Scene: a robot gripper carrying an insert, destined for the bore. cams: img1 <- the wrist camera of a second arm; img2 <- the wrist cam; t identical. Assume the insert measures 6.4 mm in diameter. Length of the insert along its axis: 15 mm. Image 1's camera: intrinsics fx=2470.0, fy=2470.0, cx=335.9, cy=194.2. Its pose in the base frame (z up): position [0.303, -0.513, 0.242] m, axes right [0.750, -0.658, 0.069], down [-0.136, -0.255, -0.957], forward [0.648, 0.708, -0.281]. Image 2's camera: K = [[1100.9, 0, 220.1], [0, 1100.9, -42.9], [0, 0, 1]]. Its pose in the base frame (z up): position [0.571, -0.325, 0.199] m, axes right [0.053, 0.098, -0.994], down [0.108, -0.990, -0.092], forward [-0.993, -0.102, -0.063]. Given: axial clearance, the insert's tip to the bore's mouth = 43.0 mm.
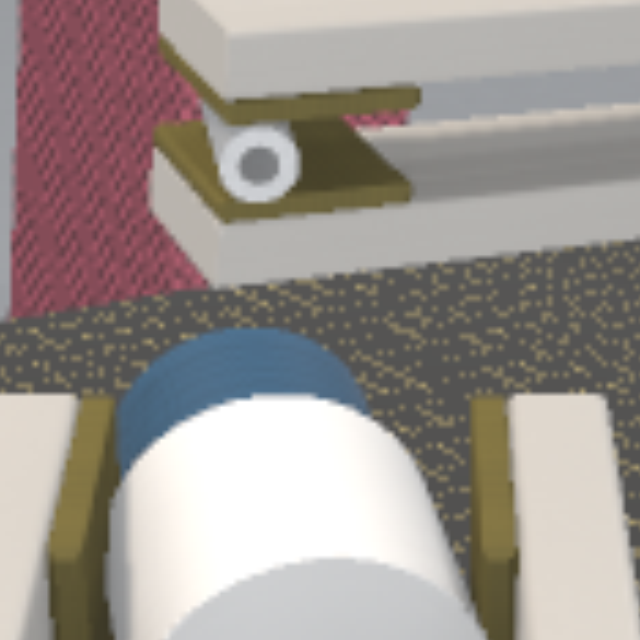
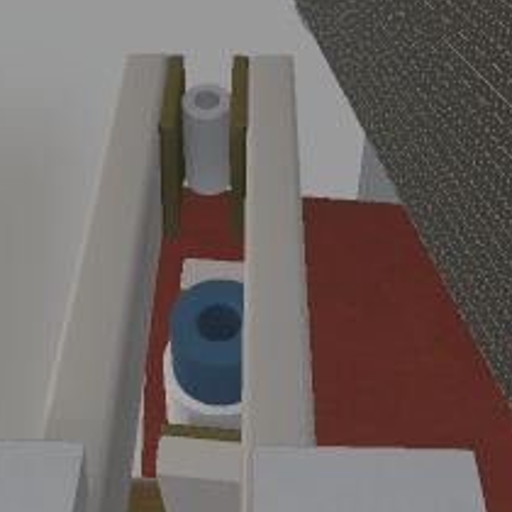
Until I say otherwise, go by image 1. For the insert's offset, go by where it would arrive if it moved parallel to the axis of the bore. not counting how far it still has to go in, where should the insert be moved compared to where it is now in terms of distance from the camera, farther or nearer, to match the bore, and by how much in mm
nearer, 2.1 mm
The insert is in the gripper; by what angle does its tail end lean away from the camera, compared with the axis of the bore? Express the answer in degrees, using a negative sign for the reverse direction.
0.3
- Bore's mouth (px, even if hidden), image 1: [241, 444]
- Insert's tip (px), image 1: [259, 165]
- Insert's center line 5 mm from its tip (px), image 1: [251, 140]
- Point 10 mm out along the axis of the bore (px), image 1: [220, 369]
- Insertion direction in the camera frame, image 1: [0.17, 0.41, -0.90]
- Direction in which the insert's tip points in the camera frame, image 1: [0.16, 0.41, -0.90]
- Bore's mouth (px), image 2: [219, 320]
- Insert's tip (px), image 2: [209, 176]
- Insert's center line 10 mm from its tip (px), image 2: [207, 125]
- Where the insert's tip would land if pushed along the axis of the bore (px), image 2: [215, 361]
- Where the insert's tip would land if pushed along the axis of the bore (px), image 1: [358, 435]
